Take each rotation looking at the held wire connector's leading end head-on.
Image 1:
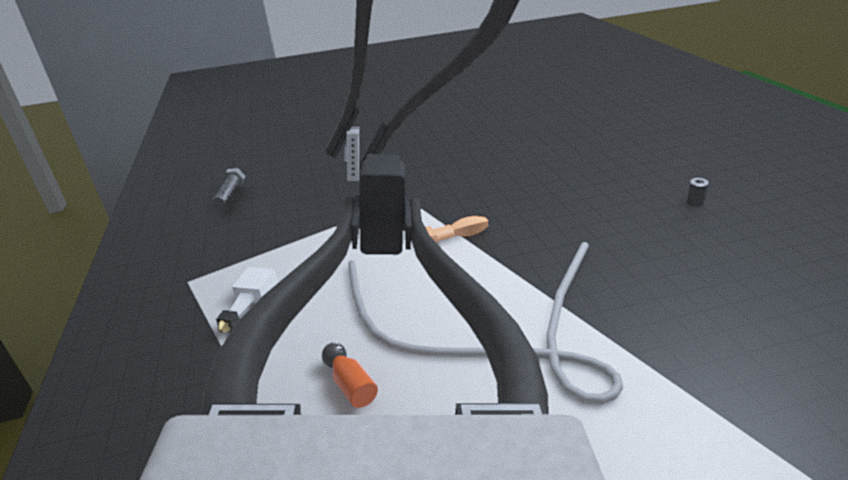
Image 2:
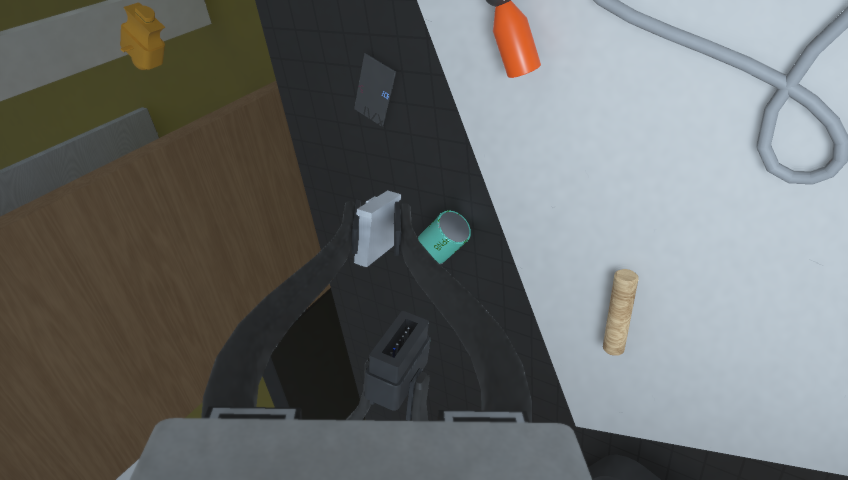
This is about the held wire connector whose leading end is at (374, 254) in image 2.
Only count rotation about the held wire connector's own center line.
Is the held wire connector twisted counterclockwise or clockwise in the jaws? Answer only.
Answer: counterclockwise
